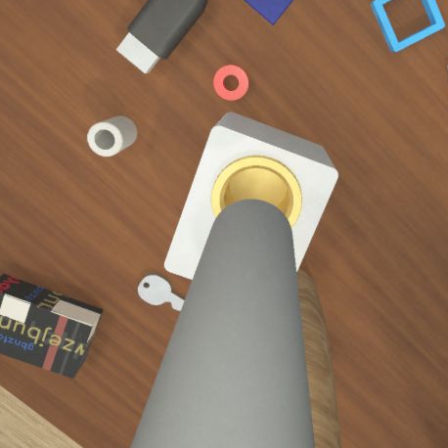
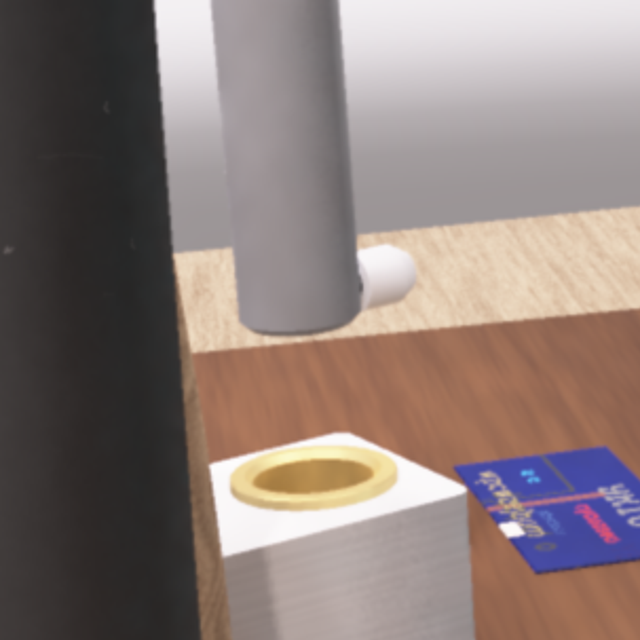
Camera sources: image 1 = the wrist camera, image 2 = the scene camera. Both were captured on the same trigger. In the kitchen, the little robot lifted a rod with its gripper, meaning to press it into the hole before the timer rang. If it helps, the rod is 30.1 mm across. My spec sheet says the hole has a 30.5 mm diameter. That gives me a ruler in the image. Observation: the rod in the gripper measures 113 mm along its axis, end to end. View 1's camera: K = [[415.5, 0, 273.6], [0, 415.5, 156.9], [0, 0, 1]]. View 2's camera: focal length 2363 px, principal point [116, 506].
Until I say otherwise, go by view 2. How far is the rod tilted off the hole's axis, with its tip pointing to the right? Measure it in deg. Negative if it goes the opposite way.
0

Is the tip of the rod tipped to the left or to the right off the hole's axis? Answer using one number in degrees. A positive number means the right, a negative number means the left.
0
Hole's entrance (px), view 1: [256, 201]
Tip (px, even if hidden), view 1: [251, 235]
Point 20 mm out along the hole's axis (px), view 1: [254, 217]
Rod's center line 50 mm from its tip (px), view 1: [241, 317]
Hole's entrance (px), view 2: [312, 470]
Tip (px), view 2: [300, 322]
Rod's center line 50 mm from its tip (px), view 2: [284, 119]
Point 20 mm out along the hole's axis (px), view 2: [306, 394]
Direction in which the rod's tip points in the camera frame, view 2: [0.10, 0.94, 0.33]
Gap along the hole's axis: 38.5 mm
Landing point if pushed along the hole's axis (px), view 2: [312, 470]
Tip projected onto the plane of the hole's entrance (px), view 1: [256, 201]
